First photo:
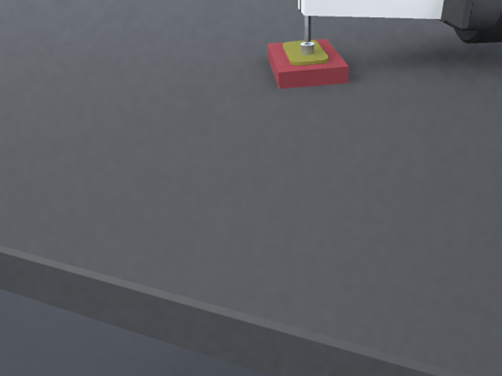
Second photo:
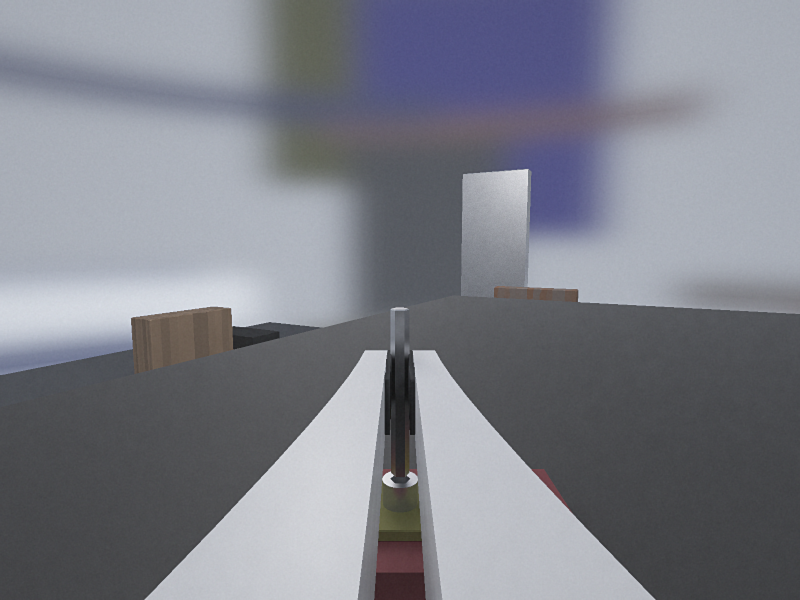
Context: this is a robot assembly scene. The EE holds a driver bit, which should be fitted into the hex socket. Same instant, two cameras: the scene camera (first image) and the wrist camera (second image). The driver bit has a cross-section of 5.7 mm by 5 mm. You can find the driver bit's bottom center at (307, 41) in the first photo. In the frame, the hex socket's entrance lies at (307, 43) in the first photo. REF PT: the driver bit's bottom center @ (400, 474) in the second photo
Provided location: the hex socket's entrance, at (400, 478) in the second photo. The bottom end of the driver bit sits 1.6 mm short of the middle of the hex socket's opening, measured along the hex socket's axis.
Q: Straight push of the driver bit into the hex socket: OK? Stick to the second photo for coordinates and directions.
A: Yes. It's lined up and straight, so guide it straight in.
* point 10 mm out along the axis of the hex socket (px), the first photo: (307, 31)
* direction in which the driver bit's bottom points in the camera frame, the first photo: [0.06, 0.86, 0.50]
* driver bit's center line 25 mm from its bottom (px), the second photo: (400, 397)
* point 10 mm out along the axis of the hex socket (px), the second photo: (400, 448)
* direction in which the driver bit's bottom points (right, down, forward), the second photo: [0.00, 0.99, 0.12]
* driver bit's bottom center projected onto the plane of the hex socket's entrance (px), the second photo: (400, 479)
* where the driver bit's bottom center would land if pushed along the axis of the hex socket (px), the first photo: (307, 43)
